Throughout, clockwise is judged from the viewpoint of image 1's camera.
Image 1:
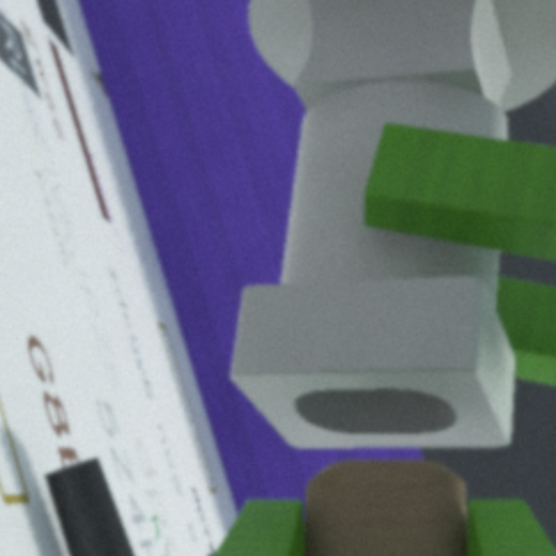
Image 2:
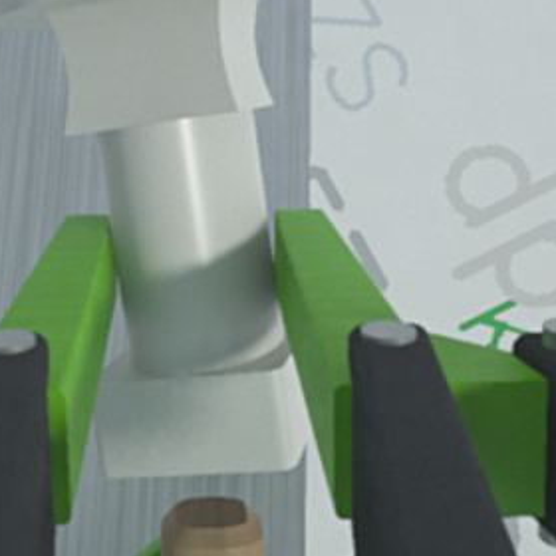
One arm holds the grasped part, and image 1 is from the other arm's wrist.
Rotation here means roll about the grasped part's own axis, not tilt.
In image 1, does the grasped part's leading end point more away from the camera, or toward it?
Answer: Toward
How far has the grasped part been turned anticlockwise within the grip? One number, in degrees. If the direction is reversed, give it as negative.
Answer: +14
